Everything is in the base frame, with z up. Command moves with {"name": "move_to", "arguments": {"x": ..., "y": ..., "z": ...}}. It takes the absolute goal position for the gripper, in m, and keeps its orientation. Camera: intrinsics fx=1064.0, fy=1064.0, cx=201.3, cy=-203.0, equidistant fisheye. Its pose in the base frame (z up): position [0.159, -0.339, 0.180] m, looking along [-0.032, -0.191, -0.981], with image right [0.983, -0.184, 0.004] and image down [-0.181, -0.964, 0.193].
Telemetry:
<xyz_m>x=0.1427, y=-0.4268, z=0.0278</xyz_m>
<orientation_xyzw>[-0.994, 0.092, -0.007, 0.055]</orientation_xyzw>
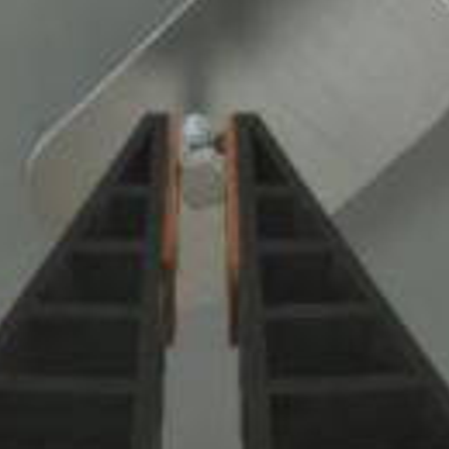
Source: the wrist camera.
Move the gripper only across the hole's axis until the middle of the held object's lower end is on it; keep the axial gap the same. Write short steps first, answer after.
Now at x=0.1427, y=-0.4268, z=0.0278
Move by x=0.0050, y=-0.0053, z=0.0000
x: 0.1427 + 0.0050 = 0.1477
y: -0.4268 - 0.0053 = -0.4321
z: 0.0278 + 0.0000 = 0.0278
Answer: {"name": "move_to", "arguments": {"x": 0.1477, "y": -0.4321, "z": 0.0278}}
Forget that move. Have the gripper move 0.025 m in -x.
{"name": "move_to", "arguments": {"x": 0.1177, "y": -0.4268, "z": 0.0278}}
